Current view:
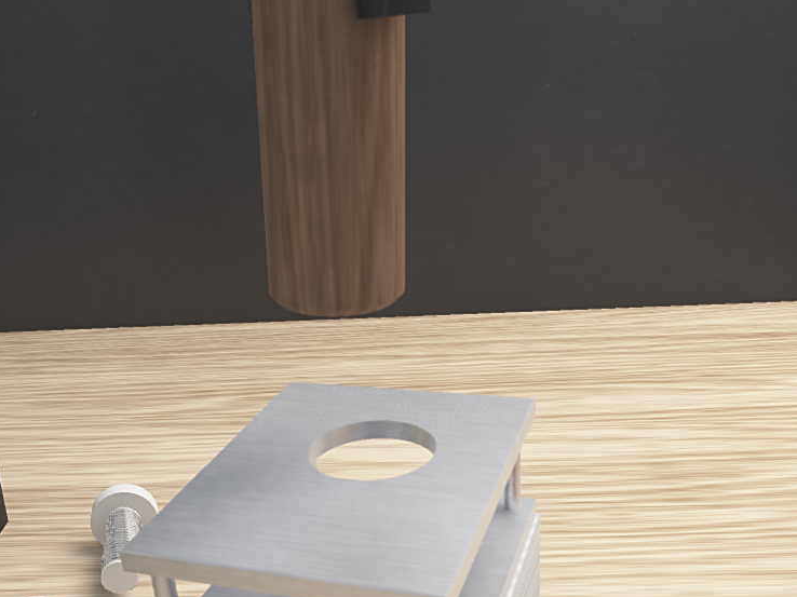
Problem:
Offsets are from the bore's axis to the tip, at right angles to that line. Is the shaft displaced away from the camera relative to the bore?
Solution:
Yes
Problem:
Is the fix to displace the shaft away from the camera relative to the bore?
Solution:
No
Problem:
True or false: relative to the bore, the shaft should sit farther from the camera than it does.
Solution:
False
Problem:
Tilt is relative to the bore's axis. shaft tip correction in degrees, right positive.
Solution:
4
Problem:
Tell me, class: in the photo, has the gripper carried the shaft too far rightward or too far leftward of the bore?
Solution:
It has carried it too far leftward.
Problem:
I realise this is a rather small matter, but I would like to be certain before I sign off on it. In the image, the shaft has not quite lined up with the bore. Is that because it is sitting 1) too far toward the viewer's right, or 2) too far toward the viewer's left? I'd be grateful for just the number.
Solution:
2
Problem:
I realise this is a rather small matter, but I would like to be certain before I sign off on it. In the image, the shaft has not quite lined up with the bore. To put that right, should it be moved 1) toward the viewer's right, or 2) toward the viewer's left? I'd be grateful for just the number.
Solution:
1
